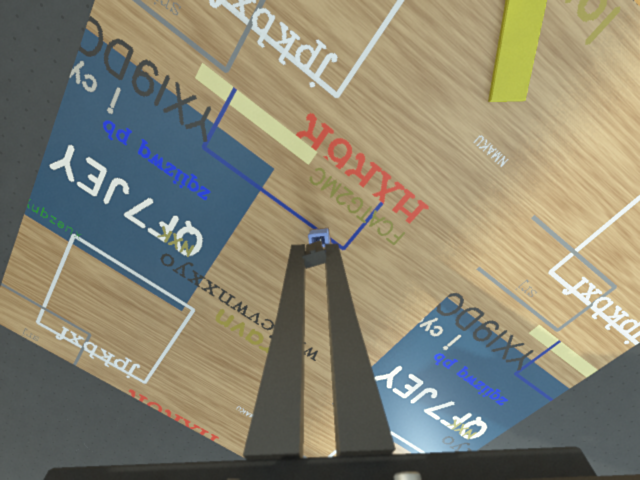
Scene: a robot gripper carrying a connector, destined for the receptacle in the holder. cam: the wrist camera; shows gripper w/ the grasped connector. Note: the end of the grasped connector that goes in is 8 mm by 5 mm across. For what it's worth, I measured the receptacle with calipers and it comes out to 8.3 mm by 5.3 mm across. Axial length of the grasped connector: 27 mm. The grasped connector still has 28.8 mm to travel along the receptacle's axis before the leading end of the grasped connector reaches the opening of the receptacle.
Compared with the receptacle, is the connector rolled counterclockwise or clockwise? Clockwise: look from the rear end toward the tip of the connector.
Counterclockwise
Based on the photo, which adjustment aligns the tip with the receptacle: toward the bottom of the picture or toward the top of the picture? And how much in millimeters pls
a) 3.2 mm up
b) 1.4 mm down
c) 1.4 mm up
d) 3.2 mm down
d
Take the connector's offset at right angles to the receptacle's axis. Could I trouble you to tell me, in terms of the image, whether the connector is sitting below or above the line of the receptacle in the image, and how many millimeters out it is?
Above, 3.2 mm
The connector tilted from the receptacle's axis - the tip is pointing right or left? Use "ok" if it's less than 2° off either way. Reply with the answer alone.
Left
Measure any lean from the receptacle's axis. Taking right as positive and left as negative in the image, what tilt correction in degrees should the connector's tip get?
6°
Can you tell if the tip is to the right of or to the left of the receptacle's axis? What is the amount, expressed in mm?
Right, 0.8 mm
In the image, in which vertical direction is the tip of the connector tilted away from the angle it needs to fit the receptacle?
Down
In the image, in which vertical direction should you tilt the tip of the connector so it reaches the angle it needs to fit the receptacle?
Up
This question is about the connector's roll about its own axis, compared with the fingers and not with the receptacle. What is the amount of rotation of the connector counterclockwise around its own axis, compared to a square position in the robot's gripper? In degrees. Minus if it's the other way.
15
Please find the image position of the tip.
(314, 246)
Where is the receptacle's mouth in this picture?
(318, 240)
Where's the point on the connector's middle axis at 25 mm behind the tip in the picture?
(315, 258)
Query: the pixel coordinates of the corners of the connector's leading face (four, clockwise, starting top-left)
(305, 244), (320, 240), (323, 249), (308, 253)
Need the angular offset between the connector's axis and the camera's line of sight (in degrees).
11°
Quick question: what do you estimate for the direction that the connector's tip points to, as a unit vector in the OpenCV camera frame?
[-0.02, -0.16, 0.99]
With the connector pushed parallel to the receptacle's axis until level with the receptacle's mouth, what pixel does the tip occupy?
(319, 235)
